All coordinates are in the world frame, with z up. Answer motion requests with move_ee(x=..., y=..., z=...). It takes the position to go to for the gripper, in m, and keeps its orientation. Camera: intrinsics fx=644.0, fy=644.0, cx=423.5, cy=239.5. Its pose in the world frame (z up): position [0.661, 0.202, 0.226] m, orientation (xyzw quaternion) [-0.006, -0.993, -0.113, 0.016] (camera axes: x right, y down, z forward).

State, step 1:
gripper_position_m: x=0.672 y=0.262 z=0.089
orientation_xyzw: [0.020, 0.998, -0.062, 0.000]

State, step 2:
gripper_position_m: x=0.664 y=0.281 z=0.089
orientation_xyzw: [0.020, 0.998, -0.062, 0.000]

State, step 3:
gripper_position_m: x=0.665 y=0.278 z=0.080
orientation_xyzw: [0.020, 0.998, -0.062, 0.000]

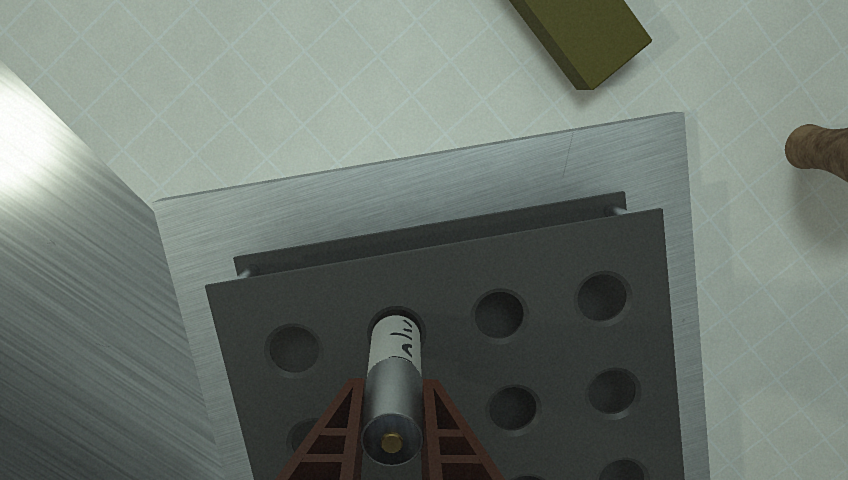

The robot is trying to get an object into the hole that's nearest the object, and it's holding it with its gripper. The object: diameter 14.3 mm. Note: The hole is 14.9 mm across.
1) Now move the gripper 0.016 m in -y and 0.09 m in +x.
move_ee(x=0.755, y=0.262, z=0.080)

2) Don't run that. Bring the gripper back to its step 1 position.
move_ee(x=0.672, y=0.262, z=0.089)

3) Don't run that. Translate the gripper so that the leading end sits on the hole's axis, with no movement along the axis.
move_ee(x=0.665, y=0.278, z=0.080)
